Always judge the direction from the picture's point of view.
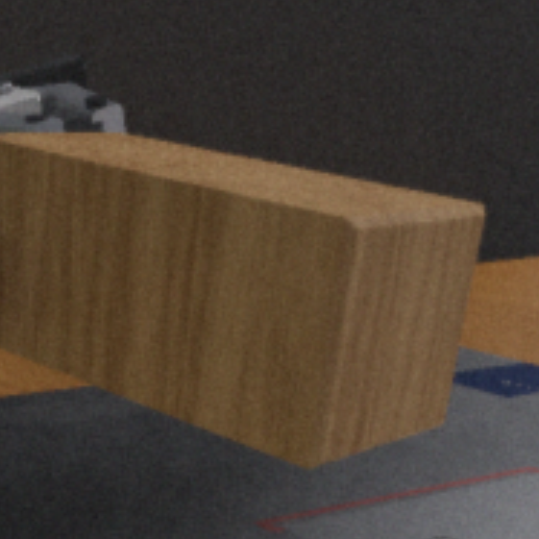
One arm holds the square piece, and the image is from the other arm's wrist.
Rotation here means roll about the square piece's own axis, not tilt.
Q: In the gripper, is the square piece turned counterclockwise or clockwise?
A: Clockwise
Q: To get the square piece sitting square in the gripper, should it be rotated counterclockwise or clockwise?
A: Counterclockwise
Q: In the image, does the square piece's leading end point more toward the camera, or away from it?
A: Toward
